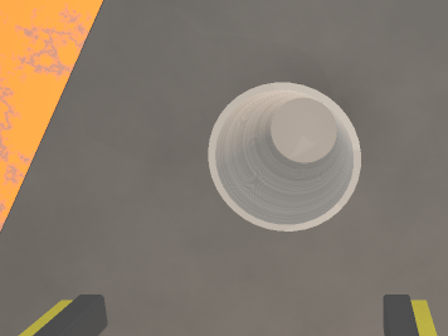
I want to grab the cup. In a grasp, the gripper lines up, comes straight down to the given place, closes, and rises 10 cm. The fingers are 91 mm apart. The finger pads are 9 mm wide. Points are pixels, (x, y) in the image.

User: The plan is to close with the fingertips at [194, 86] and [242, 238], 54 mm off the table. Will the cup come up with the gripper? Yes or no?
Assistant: No
